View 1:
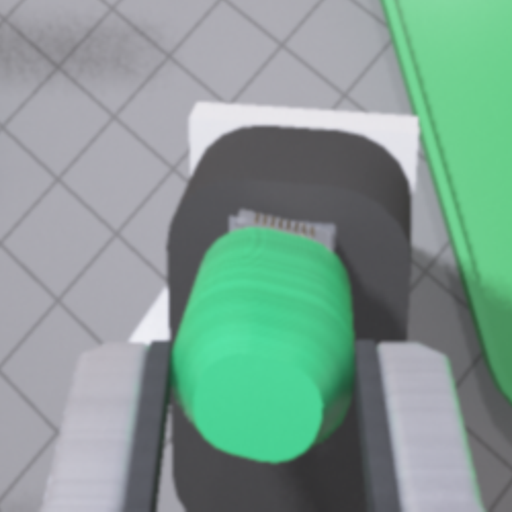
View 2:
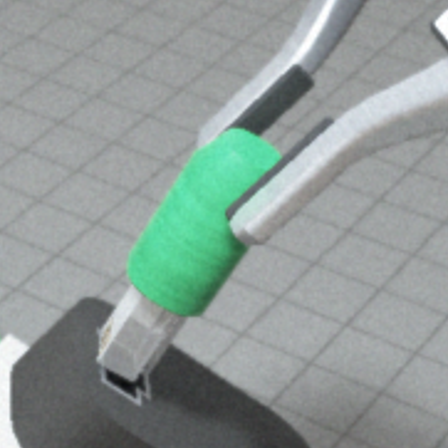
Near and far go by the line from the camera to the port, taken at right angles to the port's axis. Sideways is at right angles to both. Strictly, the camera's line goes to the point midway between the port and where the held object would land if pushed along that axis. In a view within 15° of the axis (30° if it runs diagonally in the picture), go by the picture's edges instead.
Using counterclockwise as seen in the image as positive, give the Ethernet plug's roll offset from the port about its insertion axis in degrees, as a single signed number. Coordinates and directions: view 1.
-11.1
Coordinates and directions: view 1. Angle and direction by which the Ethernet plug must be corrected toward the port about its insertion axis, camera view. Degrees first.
11.1° counterclockwise
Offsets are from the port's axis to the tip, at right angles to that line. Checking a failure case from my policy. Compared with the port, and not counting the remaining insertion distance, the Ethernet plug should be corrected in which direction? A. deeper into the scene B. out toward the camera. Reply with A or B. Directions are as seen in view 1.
A
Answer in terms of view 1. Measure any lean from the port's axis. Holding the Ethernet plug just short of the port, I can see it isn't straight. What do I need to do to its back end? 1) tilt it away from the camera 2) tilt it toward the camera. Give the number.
1
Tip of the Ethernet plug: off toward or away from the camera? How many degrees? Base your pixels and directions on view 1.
Away, 12.3°
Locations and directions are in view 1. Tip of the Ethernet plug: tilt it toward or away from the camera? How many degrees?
Toward, 12.3°
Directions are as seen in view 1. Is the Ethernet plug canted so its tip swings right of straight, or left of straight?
Left
